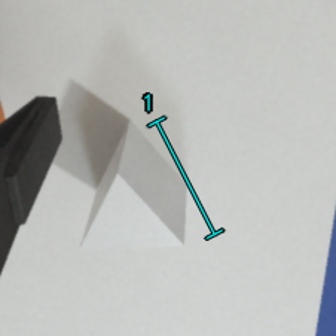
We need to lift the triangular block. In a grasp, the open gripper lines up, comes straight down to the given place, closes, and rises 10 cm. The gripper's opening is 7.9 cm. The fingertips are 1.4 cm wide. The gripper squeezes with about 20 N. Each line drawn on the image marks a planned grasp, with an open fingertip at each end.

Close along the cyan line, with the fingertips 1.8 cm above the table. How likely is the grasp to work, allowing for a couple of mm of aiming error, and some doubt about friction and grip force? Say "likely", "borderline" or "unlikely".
unlikely
